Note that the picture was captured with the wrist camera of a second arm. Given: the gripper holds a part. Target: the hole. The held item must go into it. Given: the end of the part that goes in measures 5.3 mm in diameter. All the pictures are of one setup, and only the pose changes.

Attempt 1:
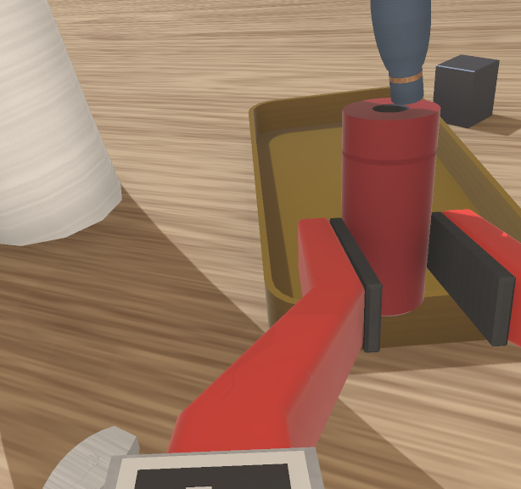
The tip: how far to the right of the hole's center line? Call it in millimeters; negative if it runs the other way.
2.7
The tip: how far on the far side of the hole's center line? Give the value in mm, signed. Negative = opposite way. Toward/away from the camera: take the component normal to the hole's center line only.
-2.2
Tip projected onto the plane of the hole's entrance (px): (406, 111)

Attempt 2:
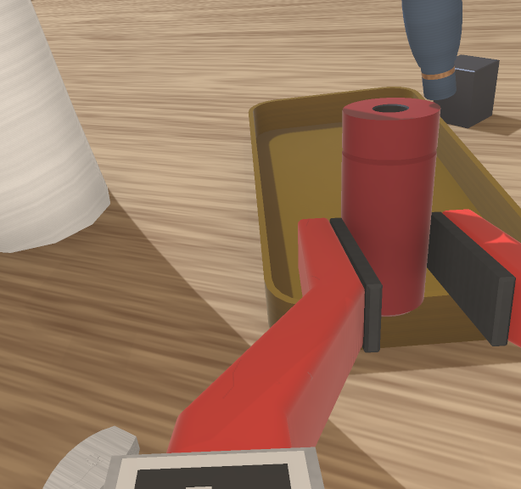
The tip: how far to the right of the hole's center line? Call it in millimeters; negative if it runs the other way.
8.0
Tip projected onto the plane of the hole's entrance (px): (439, 104)

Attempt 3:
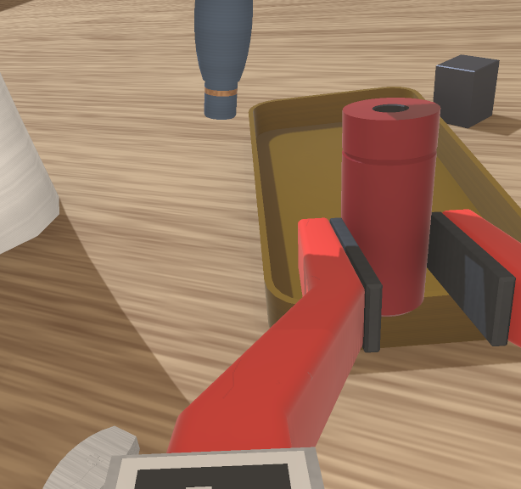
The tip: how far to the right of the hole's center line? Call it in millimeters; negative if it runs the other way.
-28.5
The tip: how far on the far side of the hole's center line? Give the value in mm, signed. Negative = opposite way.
-11.3
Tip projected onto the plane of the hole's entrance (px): (221, 132)

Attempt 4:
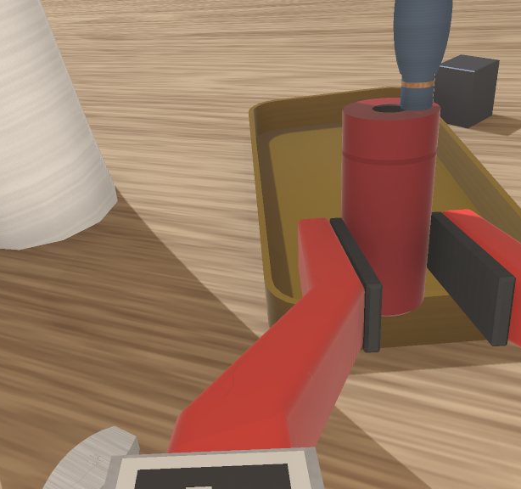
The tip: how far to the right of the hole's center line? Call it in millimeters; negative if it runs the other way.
4.2
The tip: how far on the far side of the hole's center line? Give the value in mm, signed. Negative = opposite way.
-0.1
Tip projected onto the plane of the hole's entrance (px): (415, 107)

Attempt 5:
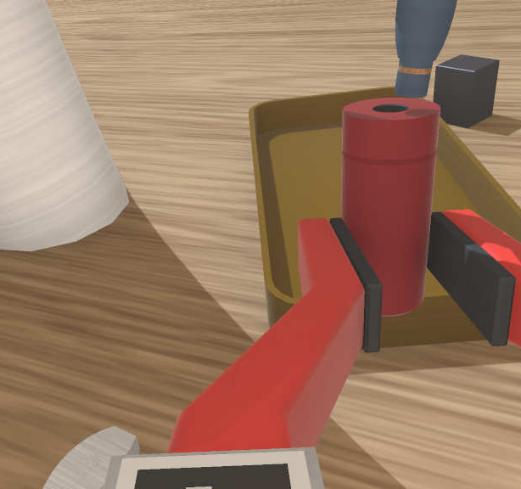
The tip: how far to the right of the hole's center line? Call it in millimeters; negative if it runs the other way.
3.1
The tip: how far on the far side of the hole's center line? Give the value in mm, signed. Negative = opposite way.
-2.4
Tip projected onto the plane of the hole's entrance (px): (409, 111)
